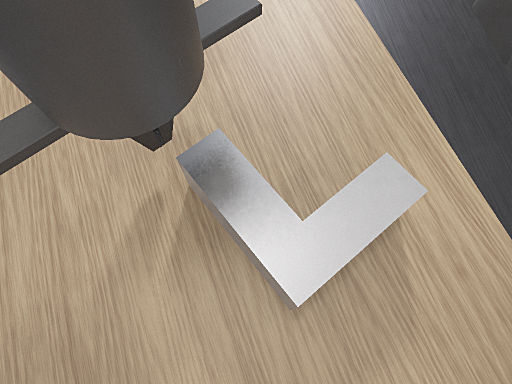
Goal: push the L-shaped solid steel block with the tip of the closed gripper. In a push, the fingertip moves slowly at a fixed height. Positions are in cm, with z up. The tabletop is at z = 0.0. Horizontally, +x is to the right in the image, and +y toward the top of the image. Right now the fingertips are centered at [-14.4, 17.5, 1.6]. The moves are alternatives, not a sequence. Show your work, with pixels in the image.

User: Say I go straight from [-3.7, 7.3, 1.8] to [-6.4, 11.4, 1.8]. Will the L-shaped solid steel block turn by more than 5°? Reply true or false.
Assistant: Center of mass: [293, 218]
Path: [387, 352] to [316, 254]
Looking along the push, its line passes 0.2 cm left of the center of mass.
That leaves almost no lever to turn it.
Answer: false

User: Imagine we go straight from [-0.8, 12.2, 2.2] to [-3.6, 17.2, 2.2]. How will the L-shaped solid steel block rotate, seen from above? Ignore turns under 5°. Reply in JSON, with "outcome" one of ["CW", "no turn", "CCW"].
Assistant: Center of mass: [293, 218]
Path: [437, 237] to [365, 141]
Looking along the push, its line passes 5.3 cm right of the center of mass.
Pushing on the right turns it counterclockwise.
Answer: {"outcome": "CCW"}
